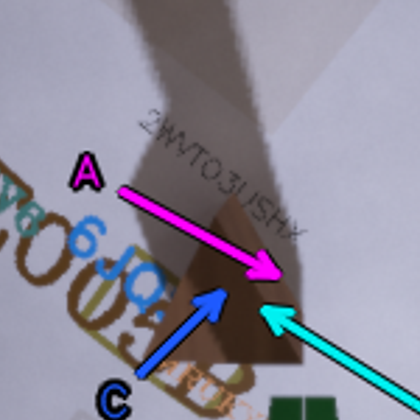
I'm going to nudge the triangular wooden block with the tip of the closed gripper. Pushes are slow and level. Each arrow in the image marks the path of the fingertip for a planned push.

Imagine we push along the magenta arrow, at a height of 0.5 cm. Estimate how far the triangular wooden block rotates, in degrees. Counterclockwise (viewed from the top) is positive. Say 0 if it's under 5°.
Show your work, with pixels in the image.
The push goes from [123, 191] to [275, 275].
In the image, it goes mostly right.
The center of mass is at [227, 293]. Projected to the push's height, it's at [232, 280].
The push's line passes above the center of mass.
Pushing right, above the center of mass, turns it clockwise.
Answer: -61
